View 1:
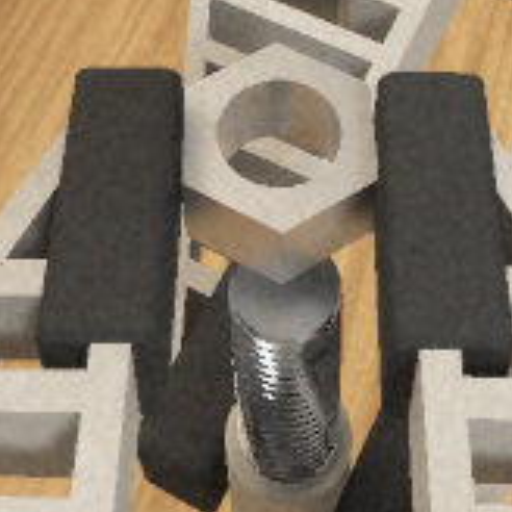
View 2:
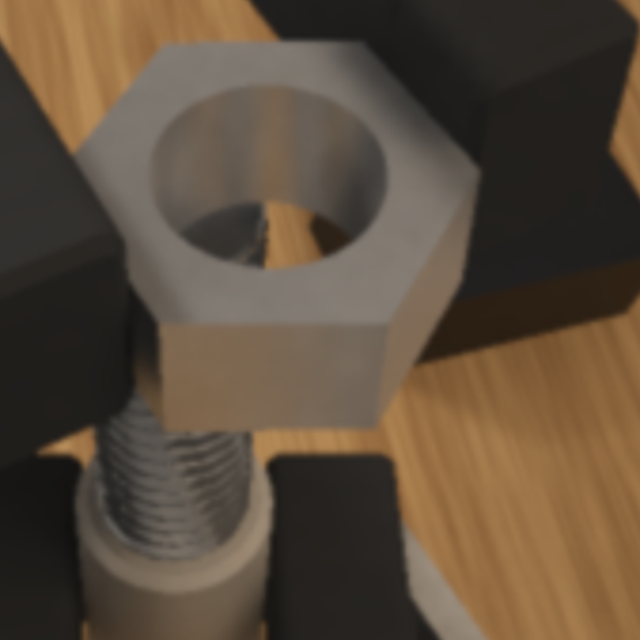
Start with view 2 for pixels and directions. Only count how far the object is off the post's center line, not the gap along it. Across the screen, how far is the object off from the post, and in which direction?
3.7 mm to the right
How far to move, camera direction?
5.4 mm away from the camera.
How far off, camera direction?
5.4 mm too close to the camera.
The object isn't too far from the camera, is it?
No, it isn't.
